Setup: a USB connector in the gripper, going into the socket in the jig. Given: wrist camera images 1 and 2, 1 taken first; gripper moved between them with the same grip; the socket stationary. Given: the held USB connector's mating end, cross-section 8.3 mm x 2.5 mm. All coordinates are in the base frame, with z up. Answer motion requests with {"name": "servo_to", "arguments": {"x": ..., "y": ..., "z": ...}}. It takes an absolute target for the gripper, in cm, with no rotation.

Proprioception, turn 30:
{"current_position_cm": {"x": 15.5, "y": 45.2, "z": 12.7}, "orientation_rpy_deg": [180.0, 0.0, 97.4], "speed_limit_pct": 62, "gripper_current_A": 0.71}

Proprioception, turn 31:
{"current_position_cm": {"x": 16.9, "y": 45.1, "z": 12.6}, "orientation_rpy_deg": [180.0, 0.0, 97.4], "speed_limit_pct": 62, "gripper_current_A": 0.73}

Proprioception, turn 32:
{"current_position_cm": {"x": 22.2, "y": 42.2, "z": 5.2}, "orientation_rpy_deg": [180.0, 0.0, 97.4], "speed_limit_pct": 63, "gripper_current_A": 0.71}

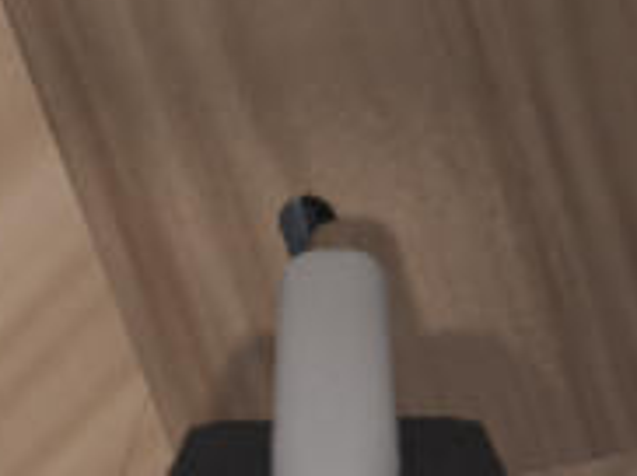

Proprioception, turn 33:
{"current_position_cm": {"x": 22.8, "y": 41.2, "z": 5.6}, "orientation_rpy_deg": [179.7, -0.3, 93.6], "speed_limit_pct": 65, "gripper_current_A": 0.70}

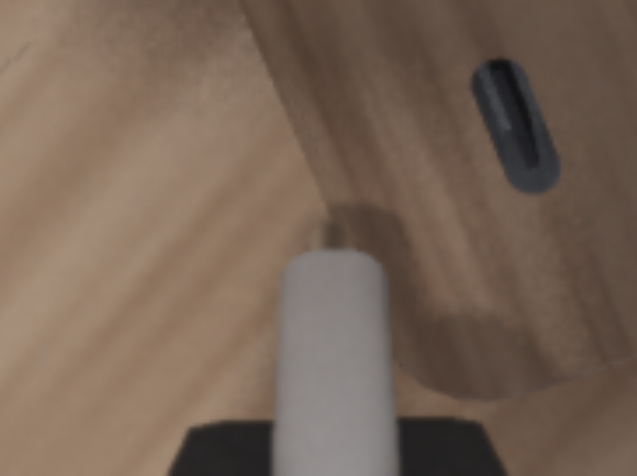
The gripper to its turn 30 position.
{"name": "servo_to", "arguments": {"x": 15.5, "y": 45.2, "z": 12.7}}
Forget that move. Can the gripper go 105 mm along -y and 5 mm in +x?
{"name": "servo_to", "arguments": {"x": 23.3, "y": 30.7, "z": 5.6}}
